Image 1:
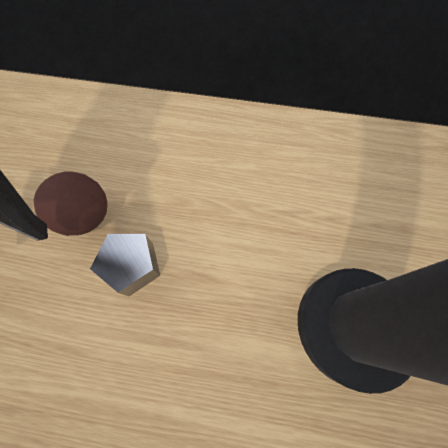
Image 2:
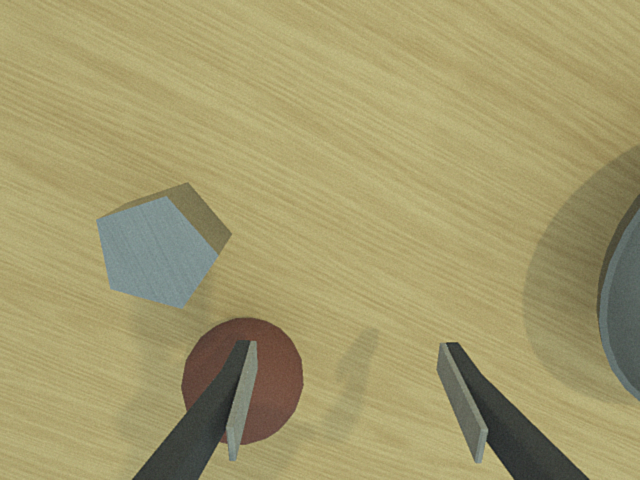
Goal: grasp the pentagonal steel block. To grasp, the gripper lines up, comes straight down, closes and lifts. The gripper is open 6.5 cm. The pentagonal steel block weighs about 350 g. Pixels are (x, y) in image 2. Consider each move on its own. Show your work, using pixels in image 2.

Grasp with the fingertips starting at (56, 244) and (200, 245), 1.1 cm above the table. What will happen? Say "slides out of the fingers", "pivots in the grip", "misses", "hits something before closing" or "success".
Way in: a finger hits the pentagonal steel block at (188, 246).
Answer: hits something before closing

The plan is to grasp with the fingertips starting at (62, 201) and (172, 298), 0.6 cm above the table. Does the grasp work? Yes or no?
Way in: clear.
The fingers overlap it by 2.1 cm from their tips.
They meet a corner or a slope.
That's too steep for friction to hold.
Answer: No

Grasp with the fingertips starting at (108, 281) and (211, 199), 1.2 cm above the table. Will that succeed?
Way in: clear.
The fingers overlap it by 1.5 cm from their tips.
Width at the pads: 4.7 cm
Once gripped, the pads press on it head-on.
Weight: about 350 g
Center of mass: (166, 244), 0.4 cm horizontally from the middle of where it's gripped
The pads can hold that.
Answer: Yes.

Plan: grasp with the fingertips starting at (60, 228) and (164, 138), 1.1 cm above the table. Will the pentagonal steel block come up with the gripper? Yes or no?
Way in: clear.
Between the pads: nothing. They close 0.3 cm to the side of it.
Answer: No

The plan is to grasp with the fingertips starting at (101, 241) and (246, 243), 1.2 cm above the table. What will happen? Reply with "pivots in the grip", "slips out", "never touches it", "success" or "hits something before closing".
Way in: clear.
The fingers overlap it by 1.5 cm from their tips.
Width at the pads: 4.7 cm
Once gripped, the pads press on it head-on.
Weight: about 350 g
Center of mass: (166, 244), 0.1 cm horizontally from the middle of where it's gripped
The pads can hold that.
Answer: success

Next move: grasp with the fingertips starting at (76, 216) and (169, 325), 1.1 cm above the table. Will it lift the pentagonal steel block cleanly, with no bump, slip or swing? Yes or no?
Way in: clear.
The fingers overlap it by 1.6 cm from their tips.
They only catch its edge, so the first finger pushes it aside.
Answer: No
